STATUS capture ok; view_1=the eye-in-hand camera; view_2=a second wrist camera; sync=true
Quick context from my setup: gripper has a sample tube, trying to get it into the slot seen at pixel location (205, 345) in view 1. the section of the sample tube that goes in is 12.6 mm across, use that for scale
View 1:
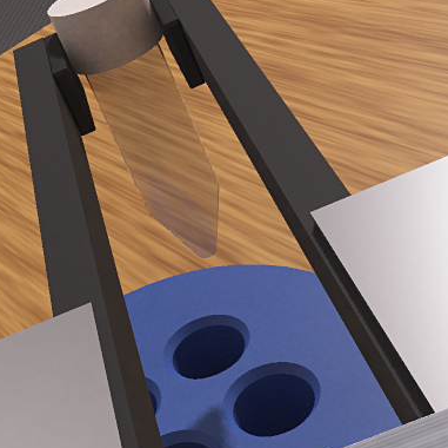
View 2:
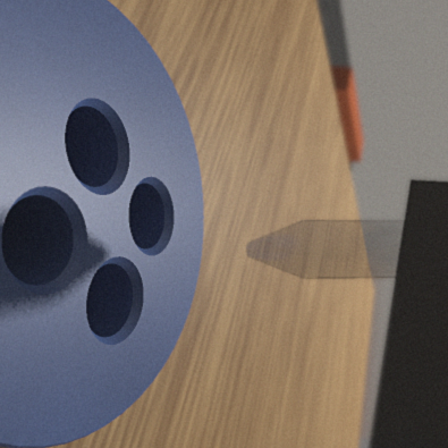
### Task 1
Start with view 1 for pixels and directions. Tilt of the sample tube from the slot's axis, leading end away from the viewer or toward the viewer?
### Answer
toward
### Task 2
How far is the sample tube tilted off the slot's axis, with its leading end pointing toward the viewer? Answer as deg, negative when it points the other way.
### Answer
5
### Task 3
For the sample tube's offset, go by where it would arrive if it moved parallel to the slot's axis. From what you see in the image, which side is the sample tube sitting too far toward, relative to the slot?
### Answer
The right
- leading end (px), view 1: x=207, y=252
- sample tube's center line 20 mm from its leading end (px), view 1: x=162, y=150
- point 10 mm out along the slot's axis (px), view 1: x=184, y=301
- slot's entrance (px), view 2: x=153, y=216
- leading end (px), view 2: x=248, y=249
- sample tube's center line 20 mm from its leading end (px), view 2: x=345, y=249
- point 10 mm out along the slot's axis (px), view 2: x=204, y=218
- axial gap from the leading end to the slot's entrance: 17.4 mm
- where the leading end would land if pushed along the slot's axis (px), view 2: x=162, y=246
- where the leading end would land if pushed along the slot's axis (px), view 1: x=244, y=332
